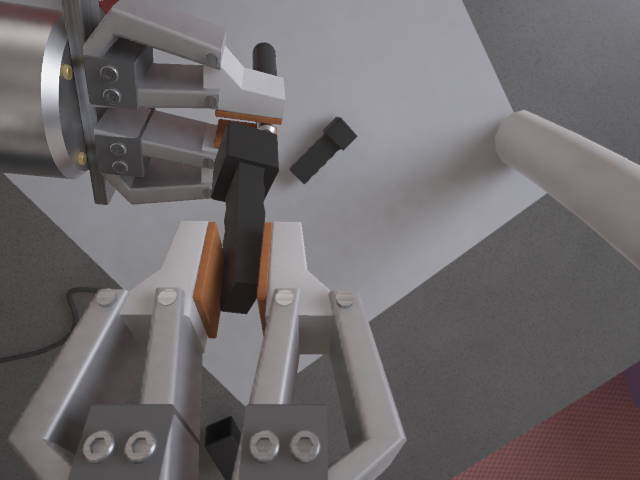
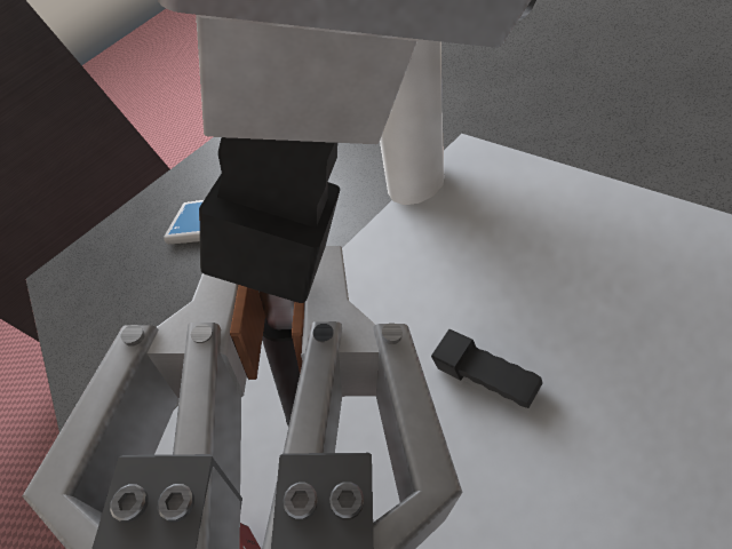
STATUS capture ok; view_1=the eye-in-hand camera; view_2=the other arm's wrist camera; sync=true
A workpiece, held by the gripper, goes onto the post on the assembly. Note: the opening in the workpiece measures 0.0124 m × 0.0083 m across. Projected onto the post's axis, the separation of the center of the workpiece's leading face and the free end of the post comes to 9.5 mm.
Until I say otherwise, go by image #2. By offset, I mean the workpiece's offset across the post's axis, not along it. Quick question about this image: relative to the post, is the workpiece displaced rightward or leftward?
It's displaced leftward.
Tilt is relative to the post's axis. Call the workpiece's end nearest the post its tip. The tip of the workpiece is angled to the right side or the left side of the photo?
It is angled to the left side.
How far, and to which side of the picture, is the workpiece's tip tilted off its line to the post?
13° to the left
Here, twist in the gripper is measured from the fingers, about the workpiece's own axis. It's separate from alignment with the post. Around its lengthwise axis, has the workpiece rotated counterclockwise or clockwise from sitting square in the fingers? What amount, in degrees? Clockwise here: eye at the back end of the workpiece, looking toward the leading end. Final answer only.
Clockwise, 23 deg
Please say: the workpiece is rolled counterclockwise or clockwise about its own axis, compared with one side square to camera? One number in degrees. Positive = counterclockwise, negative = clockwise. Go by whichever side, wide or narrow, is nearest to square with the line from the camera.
-13
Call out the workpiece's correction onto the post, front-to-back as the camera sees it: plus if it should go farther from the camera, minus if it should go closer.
+8 mm
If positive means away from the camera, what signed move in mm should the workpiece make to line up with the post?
+8 mm
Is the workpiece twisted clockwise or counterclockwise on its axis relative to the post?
Clockwise
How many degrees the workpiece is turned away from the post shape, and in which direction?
15° clockwise
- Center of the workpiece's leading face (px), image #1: [244, 150]
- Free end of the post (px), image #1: [266, 139]
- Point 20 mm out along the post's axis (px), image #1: [267, 165]
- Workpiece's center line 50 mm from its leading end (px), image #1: [242, 258]
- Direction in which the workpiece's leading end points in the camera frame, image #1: [-0.09, -0.79, 0.61]
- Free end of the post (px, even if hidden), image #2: [273, 256]
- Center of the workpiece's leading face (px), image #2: [266, 257]
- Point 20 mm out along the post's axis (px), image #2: [260, 196]
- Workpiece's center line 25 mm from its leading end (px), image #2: [277, 169]
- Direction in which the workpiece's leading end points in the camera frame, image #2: [-0.23, 0.64, 0.74]
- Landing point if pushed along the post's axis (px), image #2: [272, 283]
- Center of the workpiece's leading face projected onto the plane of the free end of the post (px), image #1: [245, 138]
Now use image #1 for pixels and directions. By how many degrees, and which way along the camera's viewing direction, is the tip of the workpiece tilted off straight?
13° toward the camera
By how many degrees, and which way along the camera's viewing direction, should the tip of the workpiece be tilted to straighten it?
13° away from the camera
